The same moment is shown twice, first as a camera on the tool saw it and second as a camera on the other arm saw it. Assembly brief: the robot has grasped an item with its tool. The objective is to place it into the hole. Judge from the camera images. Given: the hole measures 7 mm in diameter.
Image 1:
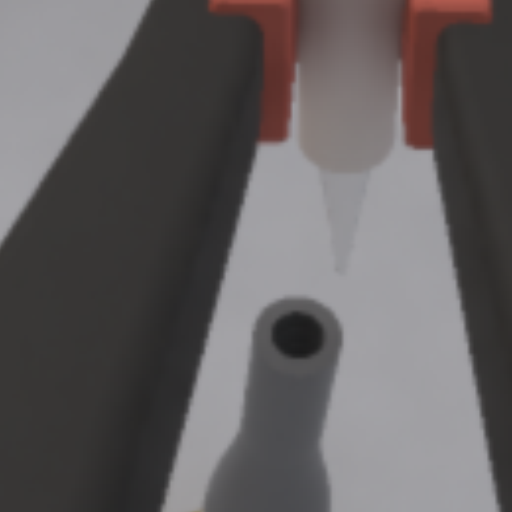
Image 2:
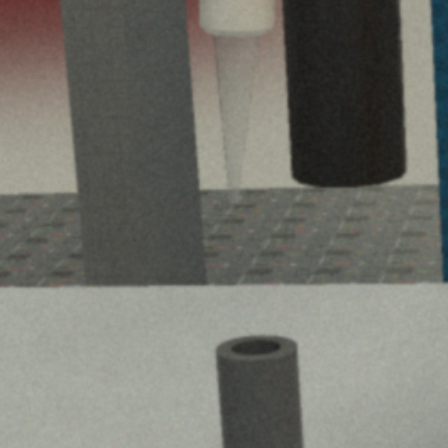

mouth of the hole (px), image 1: (298, 335)
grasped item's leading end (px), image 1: (341, 270)
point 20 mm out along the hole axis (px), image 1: (313, 247)
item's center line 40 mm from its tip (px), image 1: (349, 42)
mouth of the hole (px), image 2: (256, 347)
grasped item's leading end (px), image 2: (233, 201)
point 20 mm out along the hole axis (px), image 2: (246, 211)
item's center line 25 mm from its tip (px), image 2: (236, 26)
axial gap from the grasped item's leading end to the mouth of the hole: 20.5 mm
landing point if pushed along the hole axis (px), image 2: (243, 339)
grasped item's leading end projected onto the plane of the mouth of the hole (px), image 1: (322, 359)
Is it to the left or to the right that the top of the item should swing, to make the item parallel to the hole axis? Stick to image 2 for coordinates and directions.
left
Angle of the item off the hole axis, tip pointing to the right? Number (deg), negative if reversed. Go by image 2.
-4.9
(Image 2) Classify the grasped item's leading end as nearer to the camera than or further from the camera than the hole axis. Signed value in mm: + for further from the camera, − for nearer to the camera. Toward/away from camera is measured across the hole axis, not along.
4.3
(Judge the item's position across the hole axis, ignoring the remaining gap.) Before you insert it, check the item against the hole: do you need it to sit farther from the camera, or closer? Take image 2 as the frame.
Closer
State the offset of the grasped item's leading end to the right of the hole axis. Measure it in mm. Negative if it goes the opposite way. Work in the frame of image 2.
-1.7
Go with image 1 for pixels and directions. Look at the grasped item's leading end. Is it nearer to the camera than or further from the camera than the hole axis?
nearer
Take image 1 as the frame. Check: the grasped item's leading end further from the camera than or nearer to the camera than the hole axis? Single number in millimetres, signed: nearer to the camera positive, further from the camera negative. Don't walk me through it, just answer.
2.9
